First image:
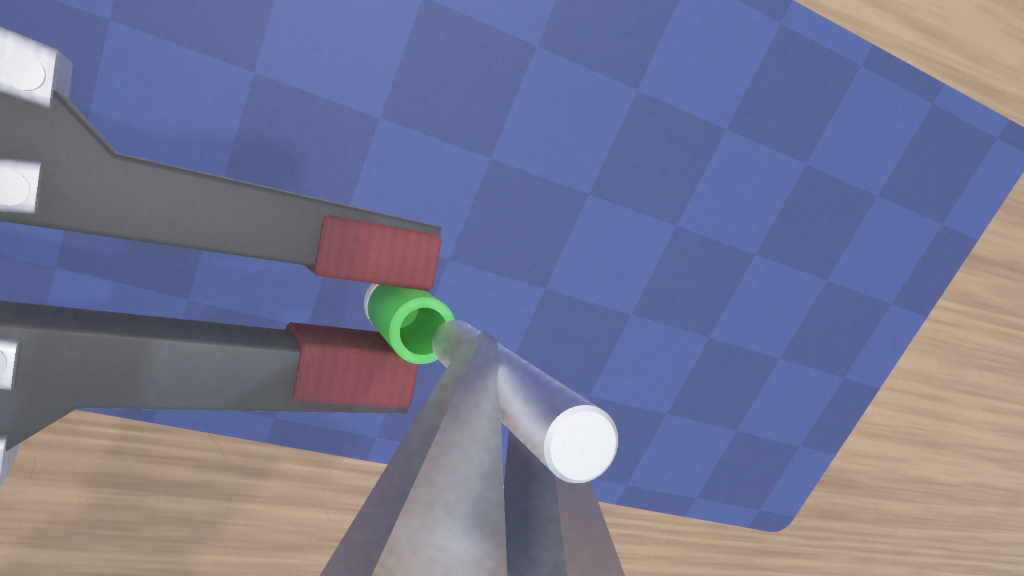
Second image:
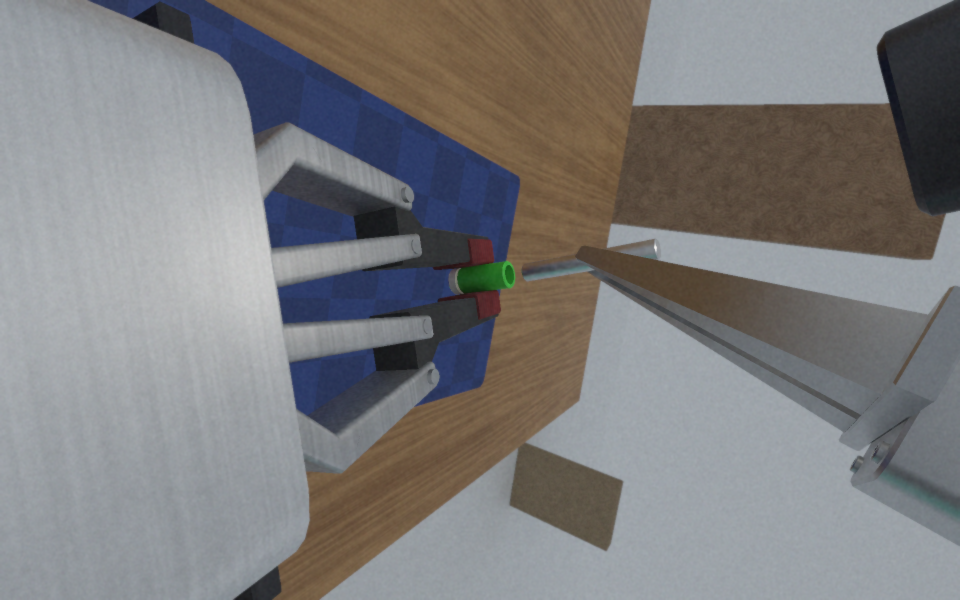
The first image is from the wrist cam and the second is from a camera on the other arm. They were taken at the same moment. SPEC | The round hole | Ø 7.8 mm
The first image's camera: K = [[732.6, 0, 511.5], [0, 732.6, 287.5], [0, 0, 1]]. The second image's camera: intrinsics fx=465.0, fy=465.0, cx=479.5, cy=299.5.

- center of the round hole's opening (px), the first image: (423, 331)
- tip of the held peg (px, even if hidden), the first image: (454, 342)
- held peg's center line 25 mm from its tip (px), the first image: (499, 378)
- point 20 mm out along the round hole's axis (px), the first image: (458, 363)
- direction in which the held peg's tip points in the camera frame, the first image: [-0.30, -0.11, 0.95]
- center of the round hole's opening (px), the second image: (509, 274)
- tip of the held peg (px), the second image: (525, 272)
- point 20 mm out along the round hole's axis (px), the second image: (556, 268)
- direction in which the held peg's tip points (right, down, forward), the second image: [-0.82, 0.13, 0.55]
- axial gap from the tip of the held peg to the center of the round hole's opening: 0.005 m
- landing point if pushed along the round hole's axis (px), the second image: (513, 274)
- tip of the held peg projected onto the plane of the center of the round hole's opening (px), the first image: (445, 334)
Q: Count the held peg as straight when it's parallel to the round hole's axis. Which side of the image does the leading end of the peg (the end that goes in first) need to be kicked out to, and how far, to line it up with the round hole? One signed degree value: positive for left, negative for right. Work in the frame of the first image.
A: 3°
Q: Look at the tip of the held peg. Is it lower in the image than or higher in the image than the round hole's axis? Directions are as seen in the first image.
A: lower
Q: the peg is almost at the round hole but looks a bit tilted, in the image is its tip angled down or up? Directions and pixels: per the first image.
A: its tip is angled down.
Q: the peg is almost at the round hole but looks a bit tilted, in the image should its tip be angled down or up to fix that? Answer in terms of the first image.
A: its tip should be angled up.
